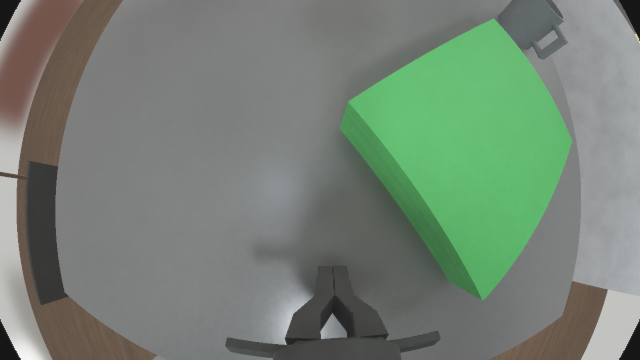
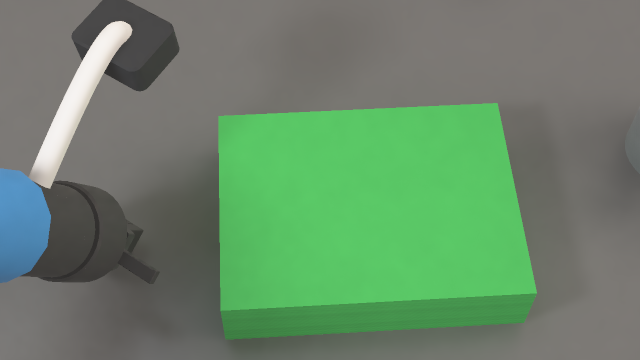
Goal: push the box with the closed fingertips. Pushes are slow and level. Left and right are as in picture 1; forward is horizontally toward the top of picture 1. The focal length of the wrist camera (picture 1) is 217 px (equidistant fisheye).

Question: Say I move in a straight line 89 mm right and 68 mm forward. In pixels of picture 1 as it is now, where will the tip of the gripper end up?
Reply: (450, 175)

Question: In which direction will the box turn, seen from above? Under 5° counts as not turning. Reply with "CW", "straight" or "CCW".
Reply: straight
